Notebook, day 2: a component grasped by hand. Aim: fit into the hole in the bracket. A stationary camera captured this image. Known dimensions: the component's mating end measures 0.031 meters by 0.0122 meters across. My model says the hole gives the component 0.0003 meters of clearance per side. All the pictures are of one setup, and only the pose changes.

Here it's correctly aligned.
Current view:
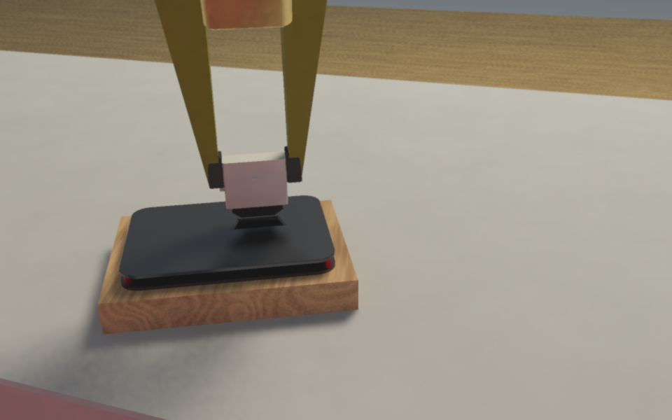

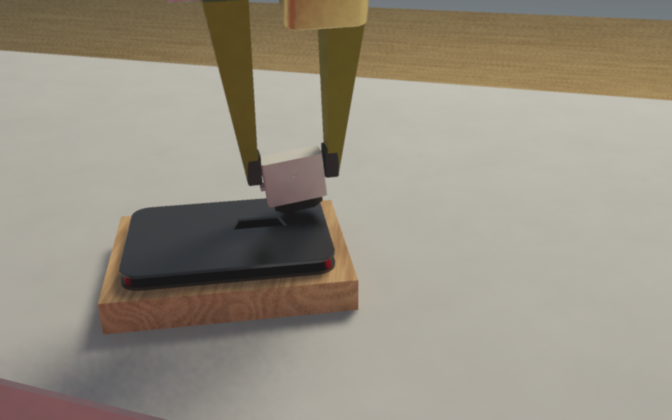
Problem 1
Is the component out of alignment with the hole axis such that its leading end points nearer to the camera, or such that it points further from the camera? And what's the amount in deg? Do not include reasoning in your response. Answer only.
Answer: Further, 5 deg
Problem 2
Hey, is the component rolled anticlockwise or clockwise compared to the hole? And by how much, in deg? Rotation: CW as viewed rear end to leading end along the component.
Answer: Anticlockwise, 5 deg
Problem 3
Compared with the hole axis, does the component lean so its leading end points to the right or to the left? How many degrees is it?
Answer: Right, 6 deg

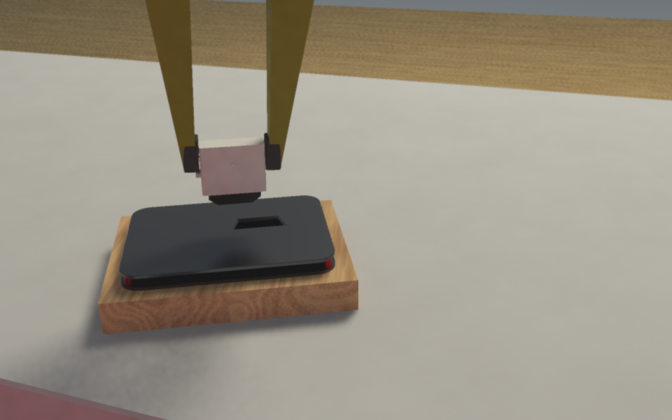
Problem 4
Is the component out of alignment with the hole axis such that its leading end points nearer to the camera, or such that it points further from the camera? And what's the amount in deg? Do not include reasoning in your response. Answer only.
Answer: 0 deg
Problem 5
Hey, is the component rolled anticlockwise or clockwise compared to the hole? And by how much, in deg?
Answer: Anticlockwise, 3 deg
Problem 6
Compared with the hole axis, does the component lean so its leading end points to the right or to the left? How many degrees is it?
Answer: Left, 1 deg

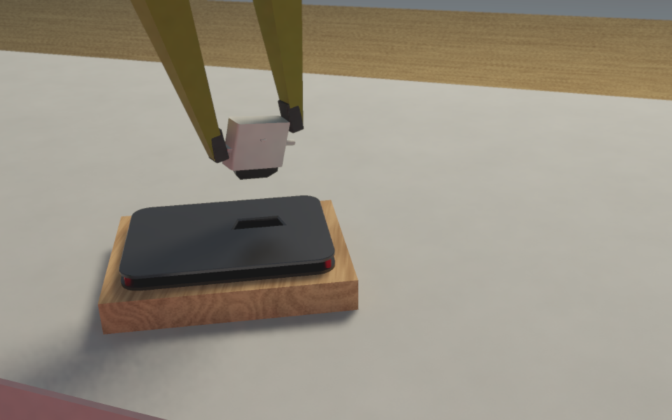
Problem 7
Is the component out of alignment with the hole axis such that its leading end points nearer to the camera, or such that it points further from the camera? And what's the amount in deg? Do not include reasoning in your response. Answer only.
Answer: 0 deg
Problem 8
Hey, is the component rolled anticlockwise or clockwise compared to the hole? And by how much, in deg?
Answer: Anticlockwise, 29 deg
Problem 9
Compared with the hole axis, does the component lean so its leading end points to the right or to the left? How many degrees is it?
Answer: Left, 13 deg

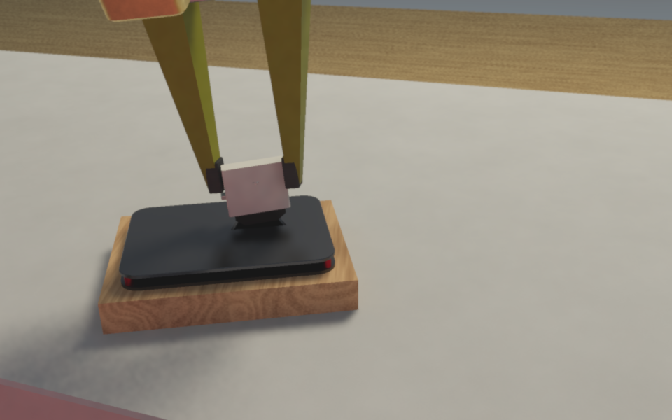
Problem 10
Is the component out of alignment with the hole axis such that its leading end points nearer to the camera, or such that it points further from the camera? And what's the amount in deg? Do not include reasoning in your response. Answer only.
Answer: Nearer, 5 deg
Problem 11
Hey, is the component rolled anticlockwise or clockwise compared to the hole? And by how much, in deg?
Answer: Anticlockwise, 2 deg
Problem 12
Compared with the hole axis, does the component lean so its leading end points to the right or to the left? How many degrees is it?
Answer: Right, 5 deg

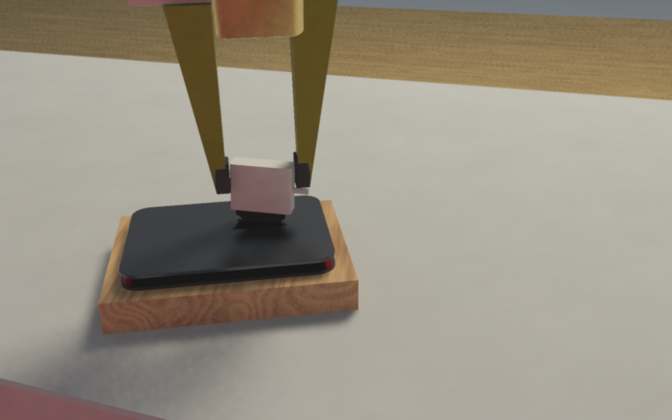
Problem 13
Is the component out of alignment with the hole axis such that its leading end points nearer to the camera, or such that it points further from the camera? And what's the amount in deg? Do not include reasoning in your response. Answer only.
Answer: Nearer, 1 deg
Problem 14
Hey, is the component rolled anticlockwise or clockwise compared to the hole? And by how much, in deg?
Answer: Clockwise, 16 deg
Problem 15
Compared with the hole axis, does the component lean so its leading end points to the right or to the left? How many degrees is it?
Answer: Left, 3 deg

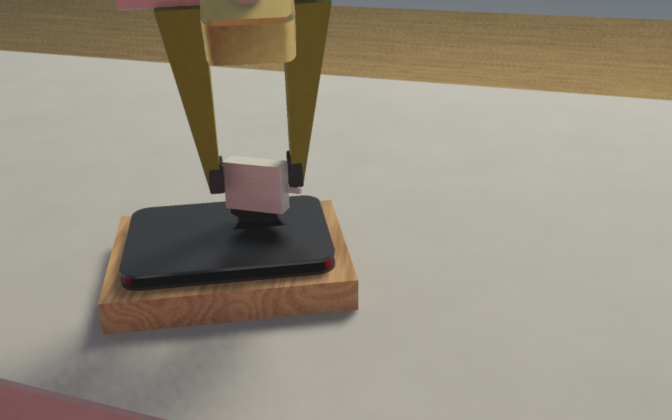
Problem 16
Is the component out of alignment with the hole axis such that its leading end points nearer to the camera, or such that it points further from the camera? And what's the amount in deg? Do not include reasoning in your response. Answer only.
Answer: Nearer, 3 deg
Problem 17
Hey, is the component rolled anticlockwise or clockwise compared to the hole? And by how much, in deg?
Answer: Clockwise, 26 deg
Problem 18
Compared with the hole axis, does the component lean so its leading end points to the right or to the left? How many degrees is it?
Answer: Left, 1 deg

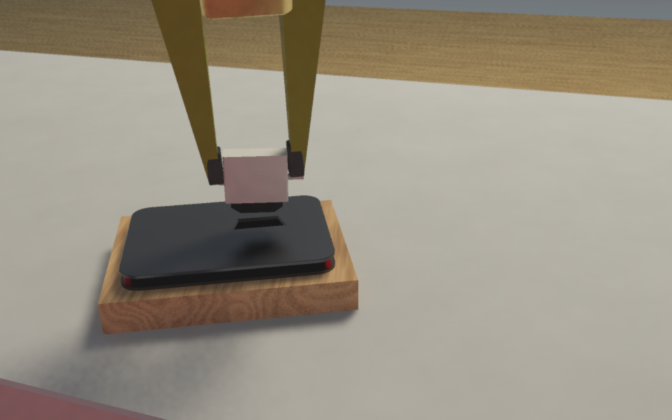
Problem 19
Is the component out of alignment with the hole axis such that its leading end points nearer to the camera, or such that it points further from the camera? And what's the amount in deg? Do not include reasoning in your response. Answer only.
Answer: 0 deg
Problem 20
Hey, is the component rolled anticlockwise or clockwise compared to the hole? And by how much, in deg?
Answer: Clockwise, 4 deg
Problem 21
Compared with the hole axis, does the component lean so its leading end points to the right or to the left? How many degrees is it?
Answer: Left, 2 deg
